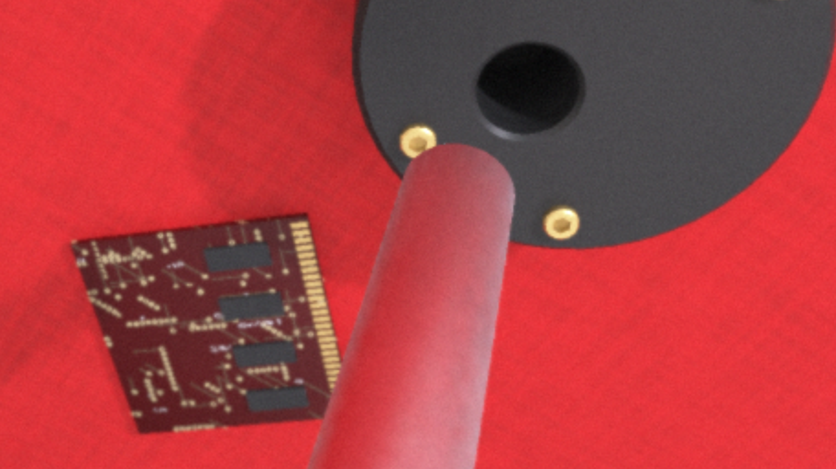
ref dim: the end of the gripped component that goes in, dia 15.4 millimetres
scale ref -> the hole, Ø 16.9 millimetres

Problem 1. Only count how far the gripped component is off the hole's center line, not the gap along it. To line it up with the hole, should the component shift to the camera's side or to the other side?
the other side

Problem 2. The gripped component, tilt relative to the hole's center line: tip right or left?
Right
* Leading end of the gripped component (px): (457, 191)
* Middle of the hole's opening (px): (527, 92)
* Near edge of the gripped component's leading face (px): (448, 143)
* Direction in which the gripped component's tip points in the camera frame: [0.27, -0.47, 0.84]
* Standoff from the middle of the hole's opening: 32 mm
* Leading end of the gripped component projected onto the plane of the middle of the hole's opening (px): (446, 85)
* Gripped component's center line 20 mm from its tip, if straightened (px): (467, 283)
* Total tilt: 10.8 degrees
